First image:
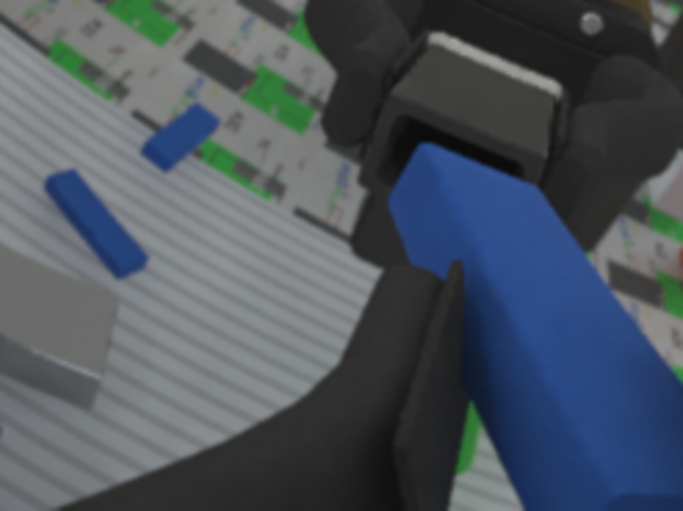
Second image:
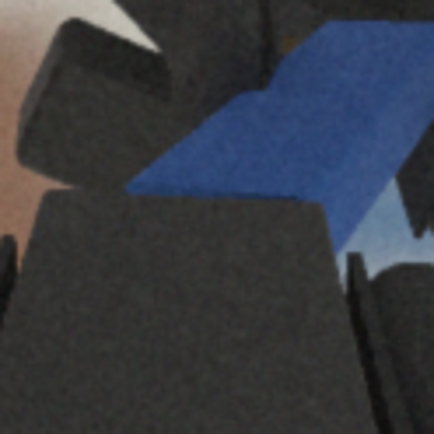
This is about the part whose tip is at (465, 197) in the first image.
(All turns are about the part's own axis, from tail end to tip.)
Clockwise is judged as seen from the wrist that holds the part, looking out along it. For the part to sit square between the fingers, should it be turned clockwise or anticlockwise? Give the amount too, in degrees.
33 degrees anticlockwise
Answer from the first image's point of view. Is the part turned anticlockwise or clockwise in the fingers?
Clockwise
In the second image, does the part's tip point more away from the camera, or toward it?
Toward
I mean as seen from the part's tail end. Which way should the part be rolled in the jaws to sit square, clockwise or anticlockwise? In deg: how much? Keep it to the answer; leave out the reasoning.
33 degrees anticlockwise
